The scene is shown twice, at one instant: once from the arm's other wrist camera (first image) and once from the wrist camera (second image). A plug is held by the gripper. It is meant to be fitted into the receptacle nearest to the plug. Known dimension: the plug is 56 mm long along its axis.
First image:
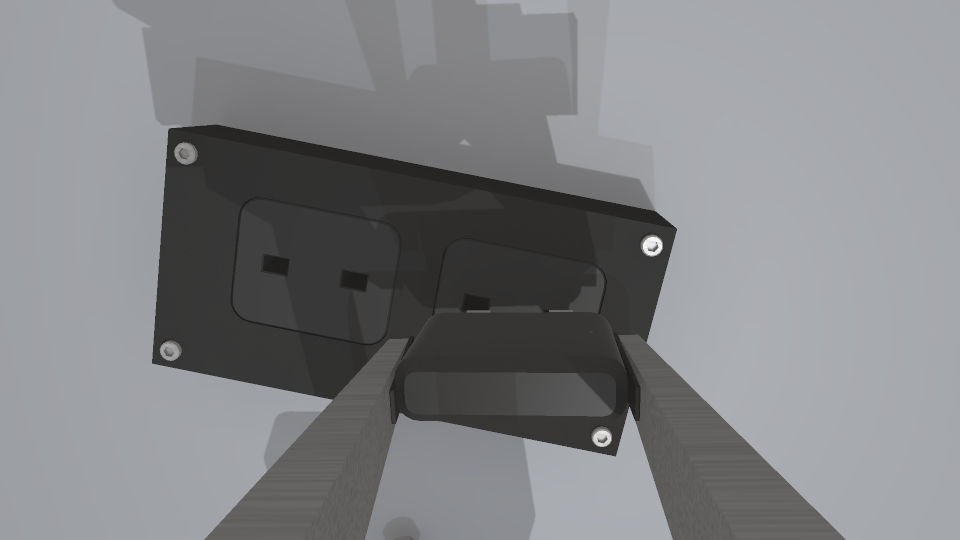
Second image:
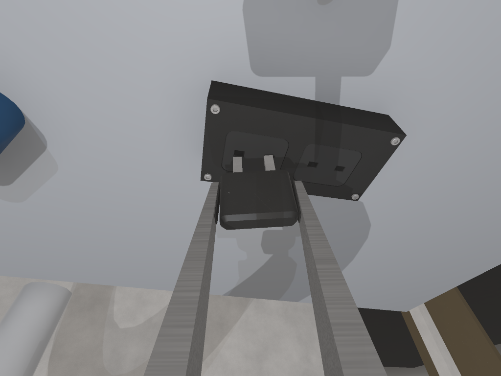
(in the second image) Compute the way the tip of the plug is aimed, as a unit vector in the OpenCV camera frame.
[-0.06, -0.74, 0.67]

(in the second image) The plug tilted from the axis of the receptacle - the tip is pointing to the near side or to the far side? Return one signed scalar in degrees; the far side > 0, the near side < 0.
-3

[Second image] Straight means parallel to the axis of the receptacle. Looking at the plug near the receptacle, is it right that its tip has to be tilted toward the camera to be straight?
No

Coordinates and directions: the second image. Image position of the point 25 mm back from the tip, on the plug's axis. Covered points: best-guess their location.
x=255, y=183

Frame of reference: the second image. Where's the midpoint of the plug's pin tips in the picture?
x=252, y=157

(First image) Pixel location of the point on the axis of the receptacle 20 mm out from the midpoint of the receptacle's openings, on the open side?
x=515, y=338

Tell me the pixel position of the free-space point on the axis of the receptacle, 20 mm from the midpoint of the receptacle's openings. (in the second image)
x=255, y=174

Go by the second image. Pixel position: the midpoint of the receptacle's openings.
x=254, y=155

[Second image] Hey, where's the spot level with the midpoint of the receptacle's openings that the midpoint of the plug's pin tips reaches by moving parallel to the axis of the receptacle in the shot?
x=252, y=155

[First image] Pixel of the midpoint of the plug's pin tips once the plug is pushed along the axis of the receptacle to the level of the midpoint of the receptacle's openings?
x=519, y=313

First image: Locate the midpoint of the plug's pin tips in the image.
x=519, y=316

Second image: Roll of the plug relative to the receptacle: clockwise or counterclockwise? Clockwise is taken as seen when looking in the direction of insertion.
Counterclockwise

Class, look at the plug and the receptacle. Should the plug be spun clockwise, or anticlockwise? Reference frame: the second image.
clockwise

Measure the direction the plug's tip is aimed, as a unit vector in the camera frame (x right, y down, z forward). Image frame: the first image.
[0.10, -0.19, 0.98]

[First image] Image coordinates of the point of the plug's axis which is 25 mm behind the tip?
x=515, y=344

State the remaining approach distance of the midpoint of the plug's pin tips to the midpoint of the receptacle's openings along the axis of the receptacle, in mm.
2.6 mm

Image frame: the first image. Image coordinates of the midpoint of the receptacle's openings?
x=515, y=313
